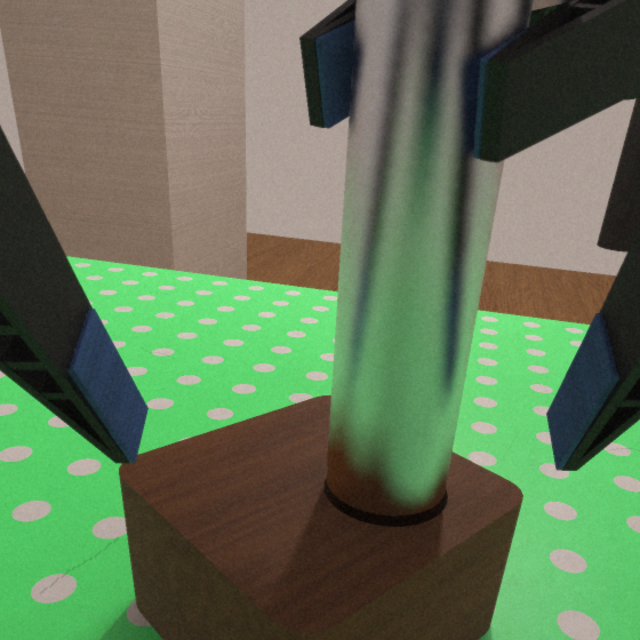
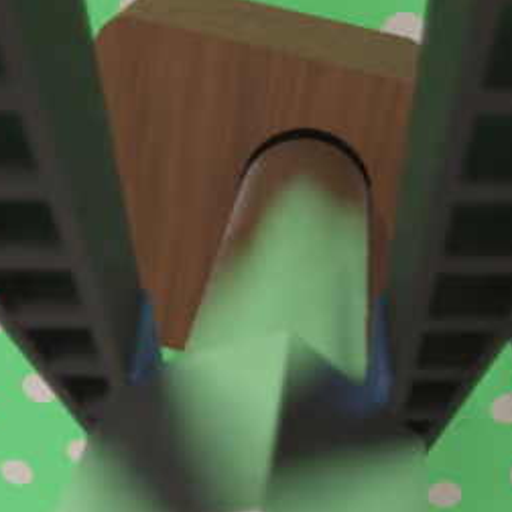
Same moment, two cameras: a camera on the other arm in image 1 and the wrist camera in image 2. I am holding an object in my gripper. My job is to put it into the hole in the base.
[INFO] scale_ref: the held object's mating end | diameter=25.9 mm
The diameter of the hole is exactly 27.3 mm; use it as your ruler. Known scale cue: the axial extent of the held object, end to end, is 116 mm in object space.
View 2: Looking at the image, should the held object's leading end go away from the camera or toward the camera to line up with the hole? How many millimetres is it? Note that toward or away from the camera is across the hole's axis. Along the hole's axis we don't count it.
toward, 0.6 mm
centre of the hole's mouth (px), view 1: (385, 488)
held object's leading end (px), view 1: (385, 480)
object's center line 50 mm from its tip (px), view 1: (414, 242)
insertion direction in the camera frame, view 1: [-0.07, 0.87, 0.48]
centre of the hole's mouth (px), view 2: (304, 197)
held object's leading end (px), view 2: (303, 204)
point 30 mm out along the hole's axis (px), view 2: (293, 260)
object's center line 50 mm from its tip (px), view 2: (281, 326)
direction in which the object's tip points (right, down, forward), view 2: [0.10, -0.62, 0.77]
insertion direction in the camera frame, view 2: [0.10, -0.62, 0.78]
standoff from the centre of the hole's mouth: 2.6 mm
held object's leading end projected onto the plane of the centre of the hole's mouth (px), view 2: (304, 200)
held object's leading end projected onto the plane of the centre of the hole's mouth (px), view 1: (384, 489)
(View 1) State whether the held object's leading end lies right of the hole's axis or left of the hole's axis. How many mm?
left, 0.3 mm
